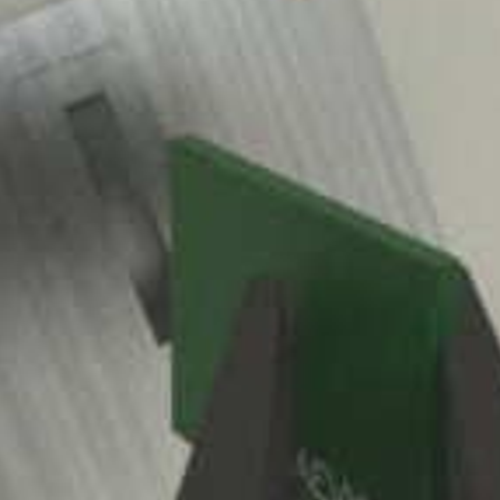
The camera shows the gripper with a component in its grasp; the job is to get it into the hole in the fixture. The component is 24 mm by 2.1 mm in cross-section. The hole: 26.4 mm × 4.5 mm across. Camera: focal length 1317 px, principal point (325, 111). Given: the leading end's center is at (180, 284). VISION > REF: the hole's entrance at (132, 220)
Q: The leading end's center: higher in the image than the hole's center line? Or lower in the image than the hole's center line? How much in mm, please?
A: 1.0 mm higher

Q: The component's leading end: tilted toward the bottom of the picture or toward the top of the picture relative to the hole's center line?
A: up

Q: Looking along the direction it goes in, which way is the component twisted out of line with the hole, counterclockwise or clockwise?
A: It's twisted 18° clockwise out of line.

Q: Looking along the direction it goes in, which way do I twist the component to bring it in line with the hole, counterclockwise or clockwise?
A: Twist it 18° counterclockwise.

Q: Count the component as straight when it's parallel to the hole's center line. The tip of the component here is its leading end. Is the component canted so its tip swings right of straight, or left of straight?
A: Left

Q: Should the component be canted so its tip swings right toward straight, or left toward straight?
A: Right

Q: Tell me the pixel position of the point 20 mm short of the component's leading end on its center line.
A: (325, 380)

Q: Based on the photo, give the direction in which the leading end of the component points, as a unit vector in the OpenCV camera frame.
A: [-0.56, -0.21, 0.80]

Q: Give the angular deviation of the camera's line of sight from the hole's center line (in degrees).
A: 14

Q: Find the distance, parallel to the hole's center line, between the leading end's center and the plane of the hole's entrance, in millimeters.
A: Unclear when looking along the axis: about 24 to 38 mm. A side view would settle it.

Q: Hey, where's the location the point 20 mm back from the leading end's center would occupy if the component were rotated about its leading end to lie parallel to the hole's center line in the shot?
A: (235, 362)

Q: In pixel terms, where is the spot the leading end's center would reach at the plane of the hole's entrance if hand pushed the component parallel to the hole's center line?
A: (129, 210)
